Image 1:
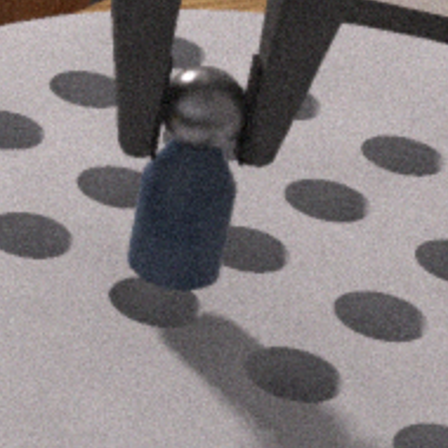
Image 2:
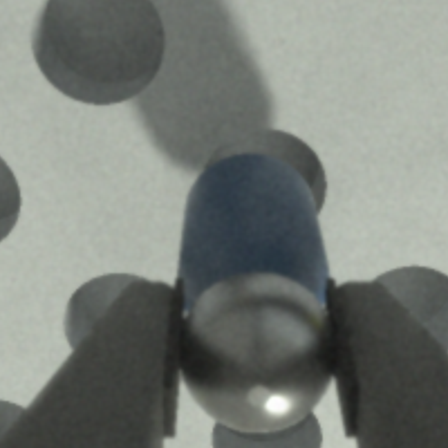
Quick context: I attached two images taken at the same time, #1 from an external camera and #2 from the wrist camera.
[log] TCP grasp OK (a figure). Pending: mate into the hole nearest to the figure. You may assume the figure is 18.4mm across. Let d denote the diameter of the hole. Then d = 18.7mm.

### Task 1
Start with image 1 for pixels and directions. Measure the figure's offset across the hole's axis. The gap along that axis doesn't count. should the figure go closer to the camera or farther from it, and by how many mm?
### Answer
closer to the camera, 1.1 mm
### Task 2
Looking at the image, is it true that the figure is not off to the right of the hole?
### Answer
No
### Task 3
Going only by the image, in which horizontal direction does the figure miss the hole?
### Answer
Rightward
